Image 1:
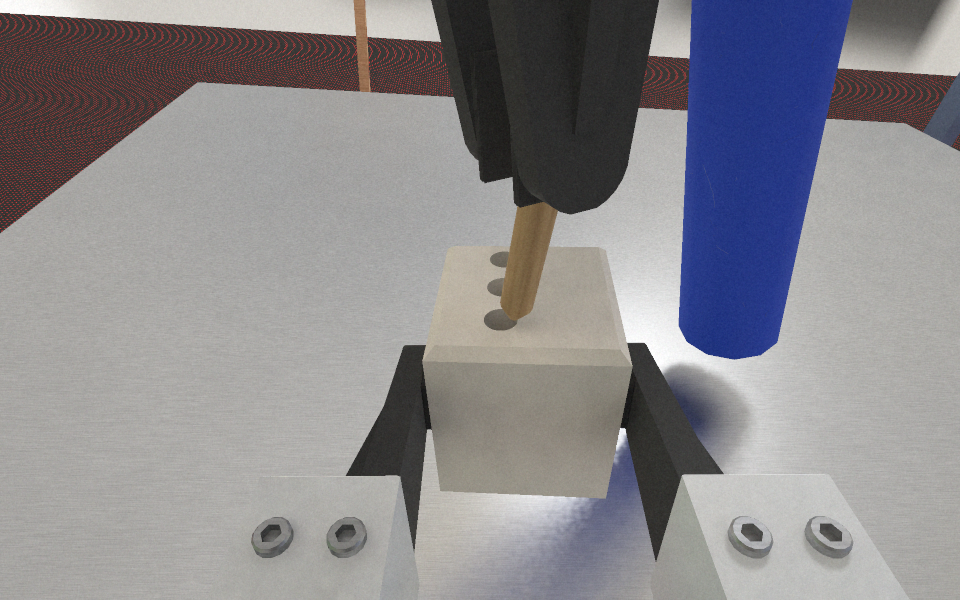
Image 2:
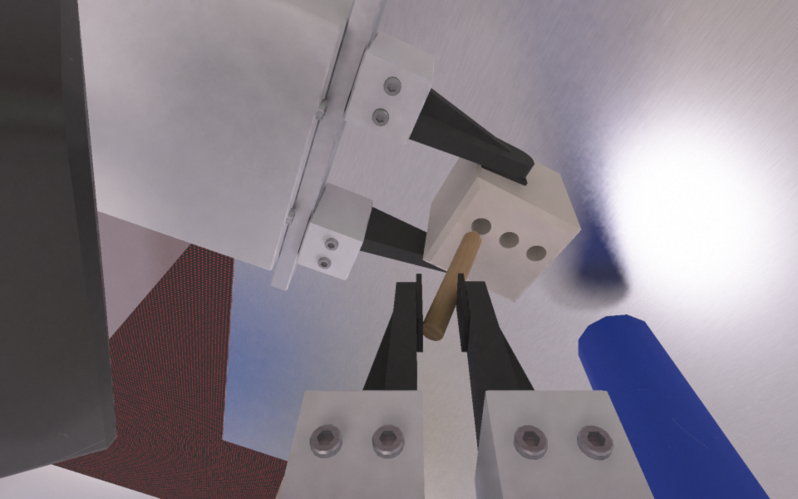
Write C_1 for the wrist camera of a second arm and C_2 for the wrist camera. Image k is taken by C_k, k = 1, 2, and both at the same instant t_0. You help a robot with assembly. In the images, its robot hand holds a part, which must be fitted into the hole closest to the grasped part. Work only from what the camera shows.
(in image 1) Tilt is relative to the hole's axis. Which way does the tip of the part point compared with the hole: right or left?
Left
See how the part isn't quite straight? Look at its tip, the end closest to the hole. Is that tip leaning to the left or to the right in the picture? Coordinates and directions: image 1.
Left
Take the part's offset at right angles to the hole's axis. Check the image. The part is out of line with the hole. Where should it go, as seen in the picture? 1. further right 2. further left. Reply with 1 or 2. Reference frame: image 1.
2
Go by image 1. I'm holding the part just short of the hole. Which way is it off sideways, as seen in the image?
Right.
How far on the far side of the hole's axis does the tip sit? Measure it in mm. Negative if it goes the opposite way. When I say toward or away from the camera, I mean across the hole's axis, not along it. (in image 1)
-0.8
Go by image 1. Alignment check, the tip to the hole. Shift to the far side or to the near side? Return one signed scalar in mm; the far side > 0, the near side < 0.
0.8
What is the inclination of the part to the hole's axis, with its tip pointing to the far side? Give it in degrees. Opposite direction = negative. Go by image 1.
12
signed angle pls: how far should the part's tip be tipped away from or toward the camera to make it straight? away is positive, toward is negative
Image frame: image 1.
-12°
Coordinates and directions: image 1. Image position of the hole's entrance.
[500, 319]
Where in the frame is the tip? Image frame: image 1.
[514, 316]
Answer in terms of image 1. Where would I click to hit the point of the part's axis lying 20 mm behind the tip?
[535, 220]
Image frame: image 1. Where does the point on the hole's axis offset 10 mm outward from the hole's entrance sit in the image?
[500, 268]
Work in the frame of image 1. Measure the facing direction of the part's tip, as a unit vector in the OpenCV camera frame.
[-0.09, 0.65, 0.76]
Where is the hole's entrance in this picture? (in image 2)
[481, 226]
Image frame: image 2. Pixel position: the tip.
[474, 233]
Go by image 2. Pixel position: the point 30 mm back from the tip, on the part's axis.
[443, 305]
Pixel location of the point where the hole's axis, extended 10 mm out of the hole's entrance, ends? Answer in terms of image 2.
[482, 247]
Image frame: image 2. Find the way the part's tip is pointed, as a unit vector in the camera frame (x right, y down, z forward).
[0.37, -0.57, 0.74]
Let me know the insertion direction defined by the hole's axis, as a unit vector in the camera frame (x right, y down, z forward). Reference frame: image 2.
[0.13, -0.58, 0.81]
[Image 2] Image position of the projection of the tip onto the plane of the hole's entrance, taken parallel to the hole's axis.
[474, 231]
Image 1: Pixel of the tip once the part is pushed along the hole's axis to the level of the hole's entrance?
[513, 322]
